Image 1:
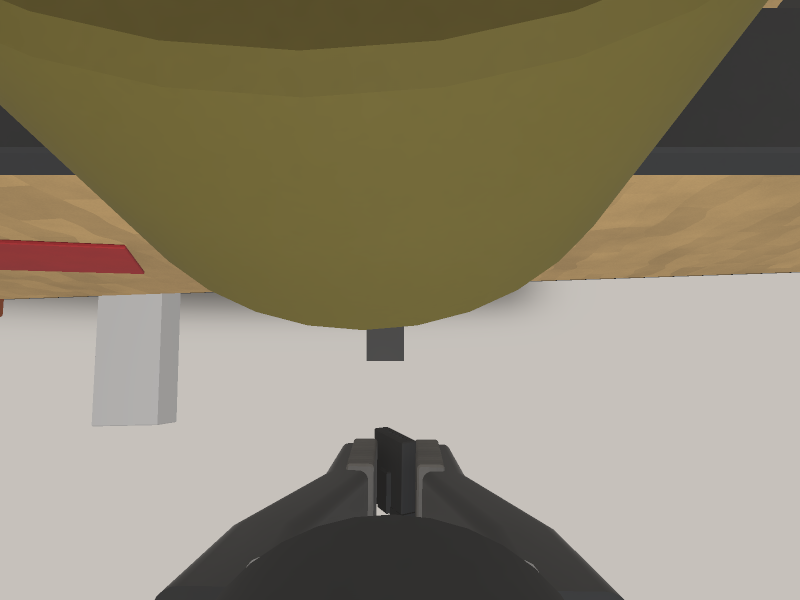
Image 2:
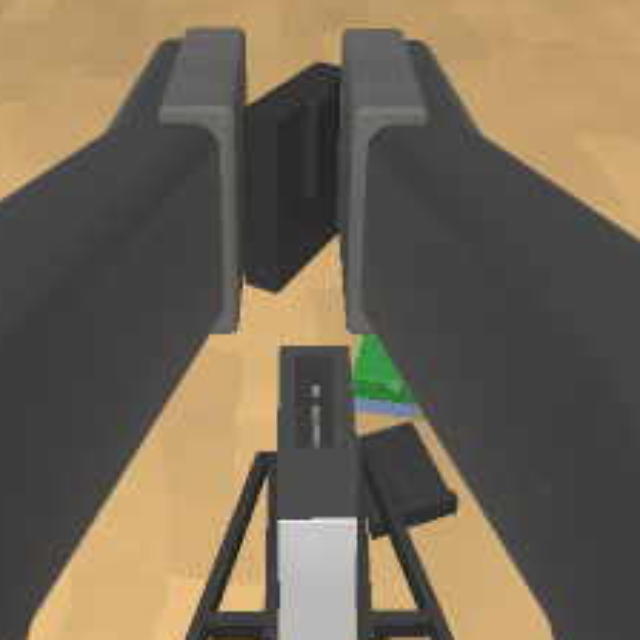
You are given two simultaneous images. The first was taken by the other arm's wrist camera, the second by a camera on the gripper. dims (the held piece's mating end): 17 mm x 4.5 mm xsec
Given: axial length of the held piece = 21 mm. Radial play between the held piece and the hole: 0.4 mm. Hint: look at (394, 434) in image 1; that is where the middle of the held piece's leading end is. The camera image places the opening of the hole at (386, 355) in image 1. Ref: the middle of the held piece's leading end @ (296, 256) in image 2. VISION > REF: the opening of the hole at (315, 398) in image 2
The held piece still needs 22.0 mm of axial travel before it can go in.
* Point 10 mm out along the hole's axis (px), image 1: (386, 391)
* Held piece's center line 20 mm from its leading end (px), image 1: (393, 504)
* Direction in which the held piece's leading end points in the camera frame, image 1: [0.01, -1.00, -0.03]
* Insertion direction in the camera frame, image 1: [0.00, -1.00, -0.02]
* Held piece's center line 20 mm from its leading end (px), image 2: (297, 100)
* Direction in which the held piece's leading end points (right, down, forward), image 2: [-0.01, 0.90, 0.43]
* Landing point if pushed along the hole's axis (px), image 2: (298, 401)
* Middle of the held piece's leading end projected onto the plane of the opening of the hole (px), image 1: (394, 356)

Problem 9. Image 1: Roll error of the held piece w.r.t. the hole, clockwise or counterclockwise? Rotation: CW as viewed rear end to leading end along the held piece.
Clockwise

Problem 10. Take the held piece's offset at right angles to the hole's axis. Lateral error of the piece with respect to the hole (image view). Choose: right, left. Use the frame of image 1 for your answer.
Right

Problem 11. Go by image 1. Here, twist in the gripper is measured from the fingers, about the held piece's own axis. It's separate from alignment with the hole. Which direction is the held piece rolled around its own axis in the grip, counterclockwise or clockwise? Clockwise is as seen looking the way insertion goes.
Clockwise

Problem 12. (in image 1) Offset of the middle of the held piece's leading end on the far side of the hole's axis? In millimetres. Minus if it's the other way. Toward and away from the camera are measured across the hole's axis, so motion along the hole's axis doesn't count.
-0.6

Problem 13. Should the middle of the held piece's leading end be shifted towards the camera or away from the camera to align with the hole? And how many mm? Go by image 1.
Away, 0.6 mm

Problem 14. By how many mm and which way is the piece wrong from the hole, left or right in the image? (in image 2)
2.3 mm left
